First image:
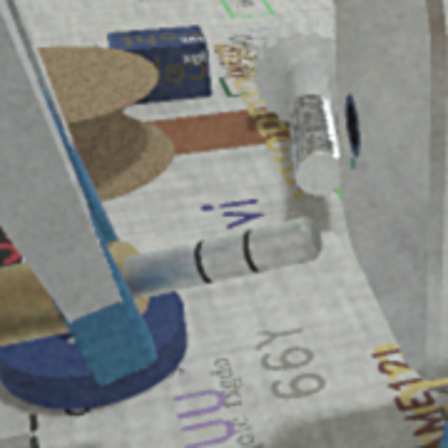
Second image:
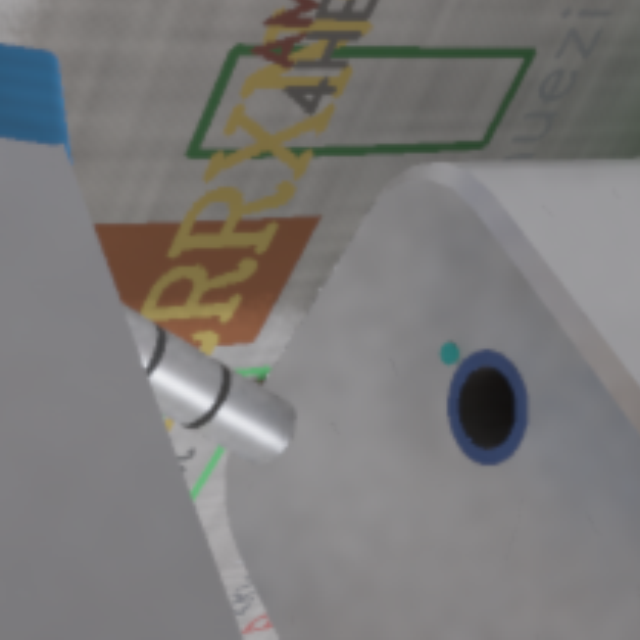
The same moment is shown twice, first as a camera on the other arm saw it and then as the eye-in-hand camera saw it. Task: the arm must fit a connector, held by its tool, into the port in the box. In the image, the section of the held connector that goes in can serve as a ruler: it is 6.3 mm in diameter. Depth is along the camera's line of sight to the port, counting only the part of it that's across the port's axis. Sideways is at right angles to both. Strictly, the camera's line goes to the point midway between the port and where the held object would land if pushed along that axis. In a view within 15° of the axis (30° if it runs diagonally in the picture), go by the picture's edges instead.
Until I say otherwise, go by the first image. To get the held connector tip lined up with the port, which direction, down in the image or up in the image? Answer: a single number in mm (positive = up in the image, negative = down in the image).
16
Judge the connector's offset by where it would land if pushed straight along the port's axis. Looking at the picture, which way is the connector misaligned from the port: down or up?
Down
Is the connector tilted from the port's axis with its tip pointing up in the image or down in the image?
Up
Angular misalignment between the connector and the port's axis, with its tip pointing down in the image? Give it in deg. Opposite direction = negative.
-6
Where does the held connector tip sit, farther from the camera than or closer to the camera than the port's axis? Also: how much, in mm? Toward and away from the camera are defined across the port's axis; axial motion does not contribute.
8 mm closer
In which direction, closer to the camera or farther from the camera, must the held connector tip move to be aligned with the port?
Farther
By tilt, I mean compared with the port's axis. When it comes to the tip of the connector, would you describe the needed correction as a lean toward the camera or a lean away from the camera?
Away
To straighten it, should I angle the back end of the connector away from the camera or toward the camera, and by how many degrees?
Toward the camera, 28 degrees
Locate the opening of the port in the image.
[352, 125]
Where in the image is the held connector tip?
[316, 237]
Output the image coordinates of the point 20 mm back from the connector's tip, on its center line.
[189, 265]
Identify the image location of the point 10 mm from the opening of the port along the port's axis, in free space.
[287, 132]
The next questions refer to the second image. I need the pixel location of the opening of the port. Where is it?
[487, 407]
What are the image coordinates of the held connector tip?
[277, 436]
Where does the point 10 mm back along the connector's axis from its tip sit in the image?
[196, 391]
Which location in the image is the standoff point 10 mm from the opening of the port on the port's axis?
[394, 421]
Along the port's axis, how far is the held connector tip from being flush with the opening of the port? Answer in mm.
9 mm
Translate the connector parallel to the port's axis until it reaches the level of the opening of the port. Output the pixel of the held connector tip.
[356, 427]
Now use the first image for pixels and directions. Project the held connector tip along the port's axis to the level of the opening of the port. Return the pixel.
[377, 229]
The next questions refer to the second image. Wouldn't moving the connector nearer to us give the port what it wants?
Yes
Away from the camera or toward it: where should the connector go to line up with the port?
Toward it
